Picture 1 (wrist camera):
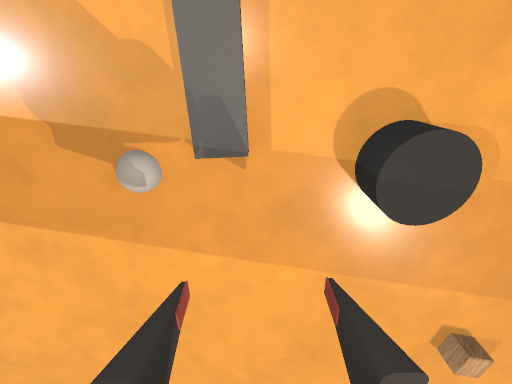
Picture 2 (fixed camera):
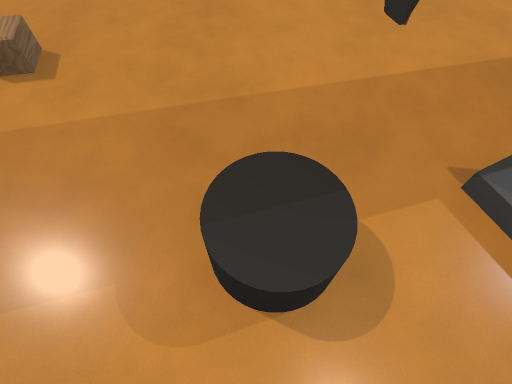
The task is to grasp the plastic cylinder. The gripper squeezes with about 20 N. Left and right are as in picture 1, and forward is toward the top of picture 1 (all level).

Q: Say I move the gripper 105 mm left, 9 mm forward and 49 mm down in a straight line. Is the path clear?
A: Yes.
